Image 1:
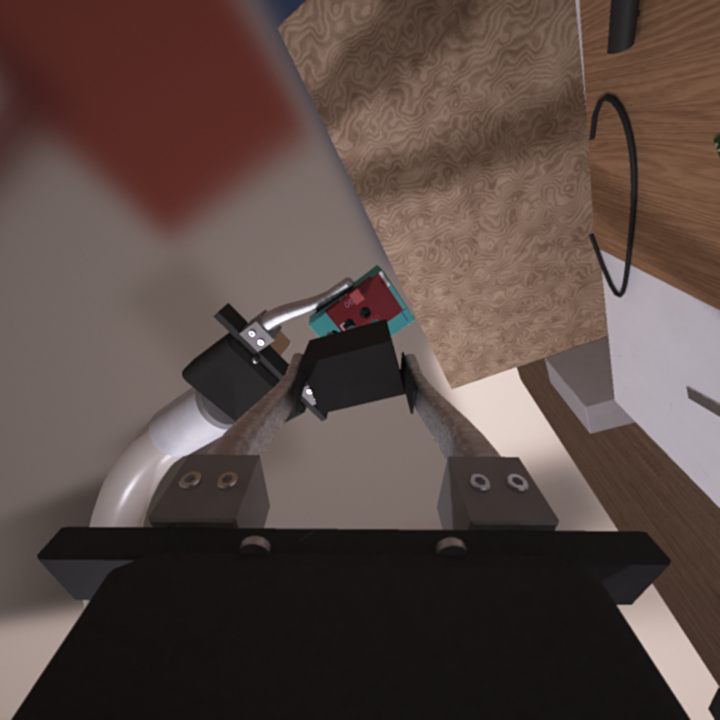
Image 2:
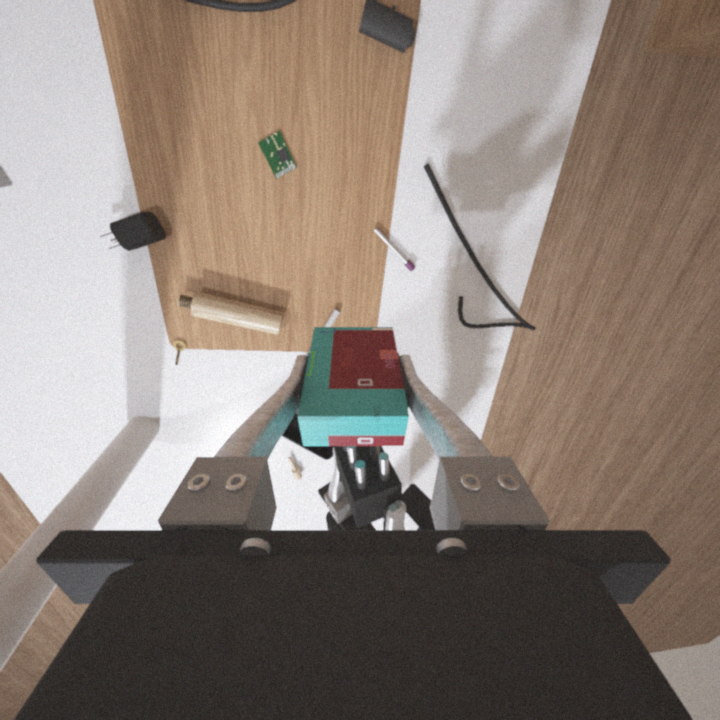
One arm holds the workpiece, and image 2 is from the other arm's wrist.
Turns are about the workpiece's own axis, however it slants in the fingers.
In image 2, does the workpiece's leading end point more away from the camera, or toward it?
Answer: Toward
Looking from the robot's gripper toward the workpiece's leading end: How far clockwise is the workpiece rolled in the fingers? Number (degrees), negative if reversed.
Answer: -17
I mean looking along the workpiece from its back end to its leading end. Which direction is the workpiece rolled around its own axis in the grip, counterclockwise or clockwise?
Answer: Counterclockwise
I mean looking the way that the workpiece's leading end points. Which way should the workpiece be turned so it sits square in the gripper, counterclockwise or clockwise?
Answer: Clockwise
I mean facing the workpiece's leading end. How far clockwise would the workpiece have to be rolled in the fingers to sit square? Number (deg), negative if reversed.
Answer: -17
